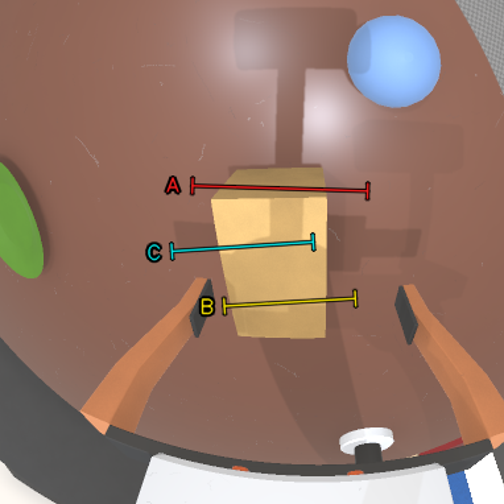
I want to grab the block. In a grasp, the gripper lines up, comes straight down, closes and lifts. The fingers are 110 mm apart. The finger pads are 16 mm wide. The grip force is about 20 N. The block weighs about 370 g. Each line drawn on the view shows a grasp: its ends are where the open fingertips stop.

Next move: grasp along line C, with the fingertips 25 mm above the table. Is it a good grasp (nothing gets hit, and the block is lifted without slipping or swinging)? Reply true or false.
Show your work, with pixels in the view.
Open fingertips: (171, 251) and (313, 242)
Way in: a finger hits the block at (315, 260).
Answer: false
